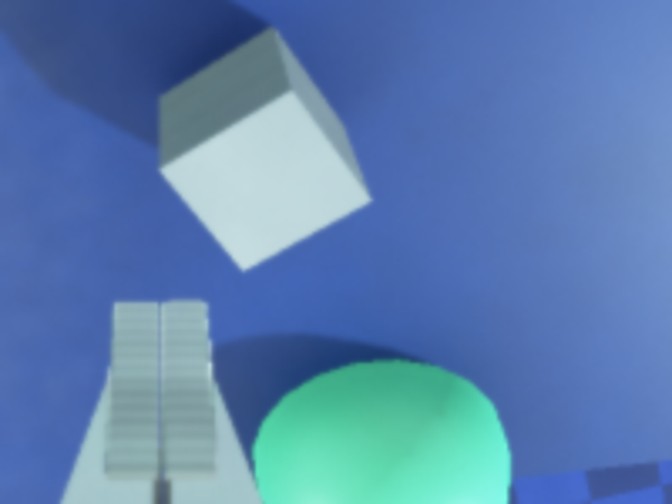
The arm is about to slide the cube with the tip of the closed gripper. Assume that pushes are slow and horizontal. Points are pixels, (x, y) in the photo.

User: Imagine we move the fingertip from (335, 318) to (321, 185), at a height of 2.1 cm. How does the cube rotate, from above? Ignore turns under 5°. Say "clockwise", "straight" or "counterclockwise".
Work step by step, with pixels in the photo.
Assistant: In the photo, it goes mostly up.
The center of mass is at (258, 145). Projected to the push's height, it's at (263, 170).
The push's line passes right of the center of mass.
Pushing up, right of the center of mass, turns it counterclockwise.
Answer: counterclockwise
